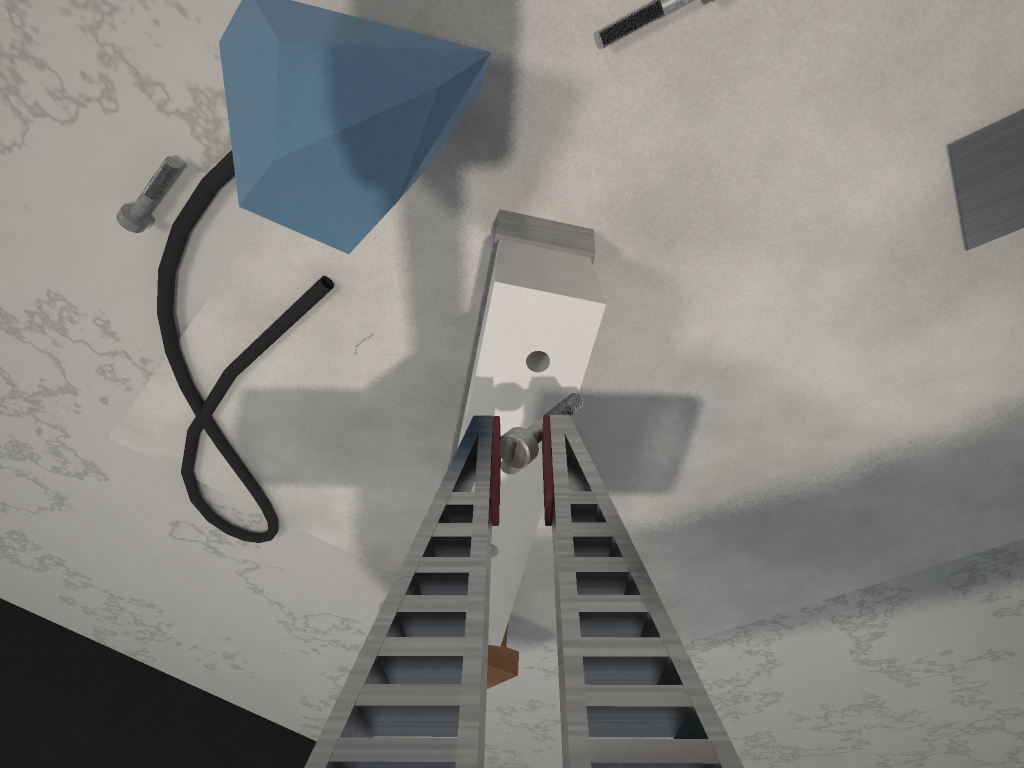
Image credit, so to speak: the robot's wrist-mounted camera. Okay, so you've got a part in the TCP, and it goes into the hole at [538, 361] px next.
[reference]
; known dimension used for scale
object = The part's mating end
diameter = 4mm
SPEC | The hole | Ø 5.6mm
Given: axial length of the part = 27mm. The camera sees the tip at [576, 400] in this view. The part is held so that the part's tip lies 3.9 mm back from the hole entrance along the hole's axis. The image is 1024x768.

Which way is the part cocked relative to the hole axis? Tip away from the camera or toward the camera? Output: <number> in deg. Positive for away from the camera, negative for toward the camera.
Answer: 10
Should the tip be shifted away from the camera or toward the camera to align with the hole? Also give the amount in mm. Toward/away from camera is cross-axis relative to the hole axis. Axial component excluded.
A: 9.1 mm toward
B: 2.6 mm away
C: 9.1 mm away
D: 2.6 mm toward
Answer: A
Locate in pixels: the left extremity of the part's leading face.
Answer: [568, 399]
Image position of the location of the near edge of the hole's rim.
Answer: [536, 350]
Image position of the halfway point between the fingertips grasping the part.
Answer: [521, 431]
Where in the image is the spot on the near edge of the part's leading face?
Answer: [576, 392]
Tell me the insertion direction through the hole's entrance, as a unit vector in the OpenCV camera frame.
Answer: [0.01, -0.50, 0.87]
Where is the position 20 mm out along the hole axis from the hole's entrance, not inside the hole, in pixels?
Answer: [540, 408]
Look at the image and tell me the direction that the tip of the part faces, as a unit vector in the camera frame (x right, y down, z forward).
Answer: [0.54, -0.35, 0.76]
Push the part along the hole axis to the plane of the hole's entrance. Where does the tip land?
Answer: [574, 391]
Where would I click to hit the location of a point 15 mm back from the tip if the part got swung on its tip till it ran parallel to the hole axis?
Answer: [582, 437]
